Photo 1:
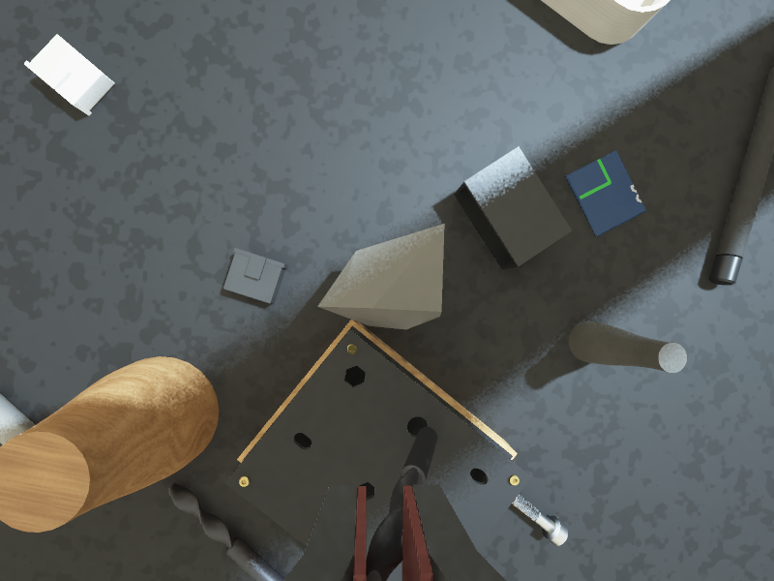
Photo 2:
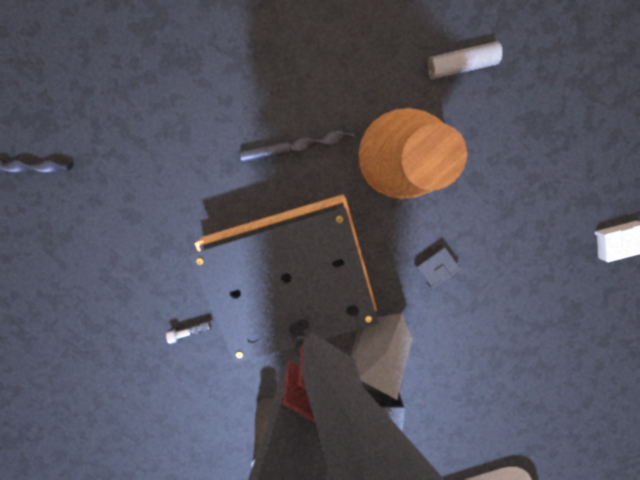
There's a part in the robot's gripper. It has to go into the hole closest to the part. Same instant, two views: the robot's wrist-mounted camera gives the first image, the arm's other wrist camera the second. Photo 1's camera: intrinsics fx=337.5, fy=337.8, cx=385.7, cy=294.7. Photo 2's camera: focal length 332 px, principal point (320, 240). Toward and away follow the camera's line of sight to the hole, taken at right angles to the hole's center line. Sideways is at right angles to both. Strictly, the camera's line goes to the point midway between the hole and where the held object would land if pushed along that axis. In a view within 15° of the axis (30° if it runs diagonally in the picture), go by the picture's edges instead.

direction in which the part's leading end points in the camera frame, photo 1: [0.27, -0.01, 0.96]
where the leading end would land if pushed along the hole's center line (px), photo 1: (427, 434)
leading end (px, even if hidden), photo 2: (294, 328)
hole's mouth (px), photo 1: (417, 427)
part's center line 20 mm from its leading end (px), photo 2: (298, 337)
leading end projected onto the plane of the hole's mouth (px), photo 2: (295, 327)
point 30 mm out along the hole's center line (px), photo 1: (431, 463)
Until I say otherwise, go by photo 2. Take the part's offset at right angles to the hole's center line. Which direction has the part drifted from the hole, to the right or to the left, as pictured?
It has drifted to the left.
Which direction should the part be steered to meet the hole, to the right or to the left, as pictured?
It should be steered to the right.
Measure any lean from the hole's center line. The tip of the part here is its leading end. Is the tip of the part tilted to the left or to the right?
The tip is tilted to the left.
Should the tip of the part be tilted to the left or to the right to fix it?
The tip should be tilted to the right.
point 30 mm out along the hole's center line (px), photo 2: (300, 353)
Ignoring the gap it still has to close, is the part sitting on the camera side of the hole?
No
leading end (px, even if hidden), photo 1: (427, 436)
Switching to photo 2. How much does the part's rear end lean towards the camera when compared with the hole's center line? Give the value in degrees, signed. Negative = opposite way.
+16.9
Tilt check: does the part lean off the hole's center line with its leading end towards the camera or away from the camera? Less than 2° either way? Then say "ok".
away
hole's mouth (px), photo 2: (302, 325)
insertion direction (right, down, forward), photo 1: [-0.06, 0.01, 1.00]
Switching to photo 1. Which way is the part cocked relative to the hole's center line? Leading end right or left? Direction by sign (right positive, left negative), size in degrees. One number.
+17.5
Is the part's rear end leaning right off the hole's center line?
no
